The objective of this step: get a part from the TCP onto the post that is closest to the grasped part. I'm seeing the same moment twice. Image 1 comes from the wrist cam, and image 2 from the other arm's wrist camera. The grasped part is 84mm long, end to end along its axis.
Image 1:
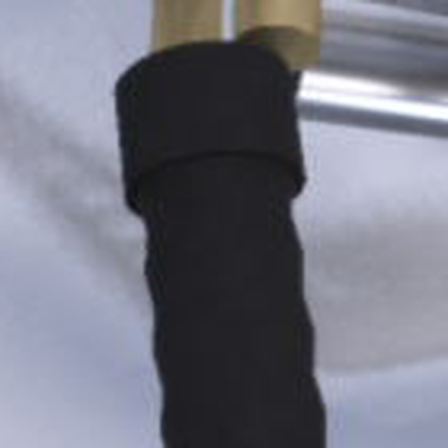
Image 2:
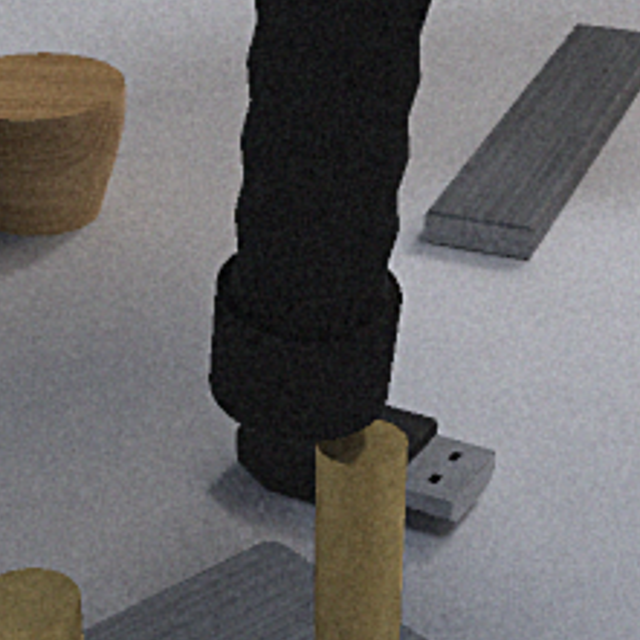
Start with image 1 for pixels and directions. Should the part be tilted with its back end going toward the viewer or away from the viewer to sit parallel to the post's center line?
toward
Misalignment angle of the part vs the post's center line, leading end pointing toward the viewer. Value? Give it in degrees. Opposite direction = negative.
+3
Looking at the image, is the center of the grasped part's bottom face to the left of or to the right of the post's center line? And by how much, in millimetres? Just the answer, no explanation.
6.9 mm left
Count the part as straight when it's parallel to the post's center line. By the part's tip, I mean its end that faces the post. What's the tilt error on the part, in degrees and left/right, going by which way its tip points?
8° left
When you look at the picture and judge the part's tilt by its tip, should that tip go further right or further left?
The tip should go further right.
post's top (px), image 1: x=276, y=49
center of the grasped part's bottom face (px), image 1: x=202, y=82
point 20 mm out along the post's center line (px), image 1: x=273, y=237
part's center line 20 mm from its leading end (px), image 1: x=226, y=278
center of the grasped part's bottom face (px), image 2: x=298, y=387
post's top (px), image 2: x=361, y=441
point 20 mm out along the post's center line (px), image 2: x=366, y=247
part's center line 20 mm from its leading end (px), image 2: x=318, y=206
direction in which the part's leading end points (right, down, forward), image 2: [-0.08, 0.79, 0.61]
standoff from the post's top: 3.8 mm
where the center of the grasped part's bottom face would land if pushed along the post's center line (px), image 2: x=298, y=421
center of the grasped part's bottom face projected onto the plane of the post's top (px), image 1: x=204, y=49
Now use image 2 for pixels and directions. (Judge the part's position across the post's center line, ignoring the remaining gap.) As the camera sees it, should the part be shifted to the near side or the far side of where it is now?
the near side
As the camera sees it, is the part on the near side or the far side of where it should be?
the far side
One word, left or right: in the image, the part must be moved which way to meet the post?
right
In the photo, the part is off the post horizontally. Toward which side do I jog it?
The right side
